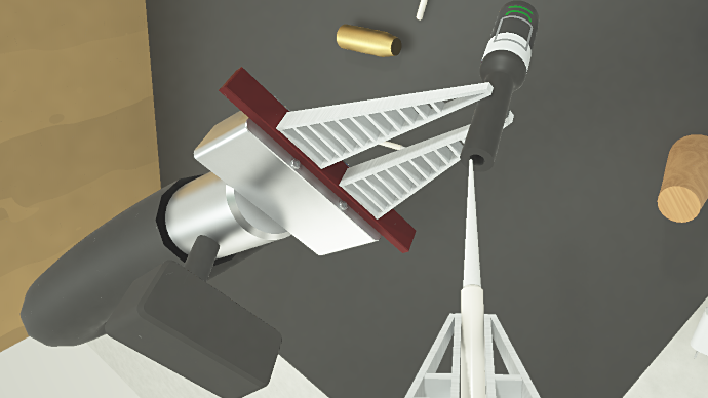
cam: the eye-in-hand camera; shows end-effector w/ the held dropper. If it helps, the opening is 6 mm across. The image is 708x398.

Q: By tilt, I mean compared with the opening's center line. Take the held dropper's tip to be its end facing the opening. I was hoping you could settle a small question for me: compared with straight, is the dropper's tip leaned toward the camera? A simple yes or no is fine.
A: Yes
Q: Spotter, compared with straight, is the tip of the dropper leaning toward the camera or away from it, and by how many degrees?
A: Toward the camera, 4°
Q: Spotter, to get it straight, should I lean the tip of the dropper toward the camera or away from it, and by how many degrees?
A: Away from the camera, 4°
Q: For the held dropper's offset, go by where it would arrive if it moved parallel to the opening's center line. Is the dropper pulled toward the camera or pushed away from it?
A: pulled
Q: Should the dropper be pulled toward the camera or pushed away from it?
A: pushed
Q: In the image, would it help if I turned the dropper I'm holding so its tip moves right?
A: Yes
